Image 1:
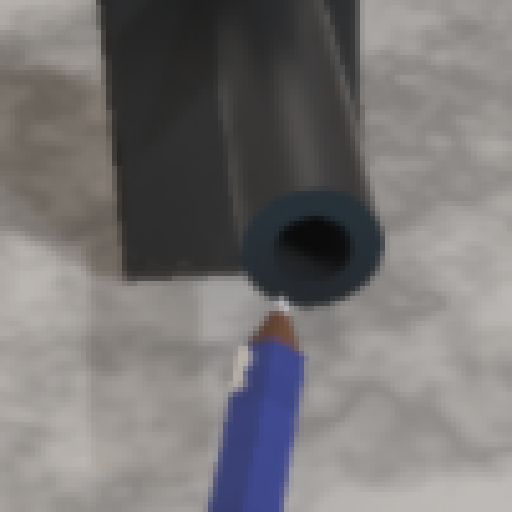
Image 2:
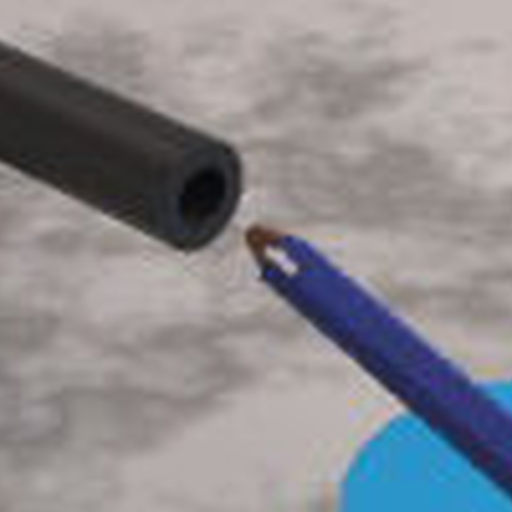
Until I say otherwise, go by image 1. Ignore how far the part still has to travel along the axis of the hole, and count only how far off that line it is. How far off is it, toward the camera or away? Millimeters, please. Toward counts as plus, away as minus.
+2.5 mm
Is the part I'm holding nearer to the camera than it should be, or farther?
It's nearer than it should be.
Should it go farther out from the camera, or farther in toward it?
Farther out from the camera, 2.5 mm.
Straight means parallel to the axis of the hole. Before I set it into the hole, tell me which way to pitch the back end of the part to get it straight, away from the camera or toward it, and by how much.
Toward the camera by 3°
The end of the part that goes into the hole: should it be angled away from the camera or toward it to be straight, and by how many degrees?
Away from the camera, 3°
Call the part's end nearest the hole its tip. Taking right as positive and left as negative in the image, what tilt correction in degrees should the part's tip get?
-12°
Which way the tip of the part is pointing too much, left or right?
It points too much to the right.
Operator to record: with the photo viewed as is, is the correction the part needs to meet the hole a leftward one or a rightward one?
Rightward
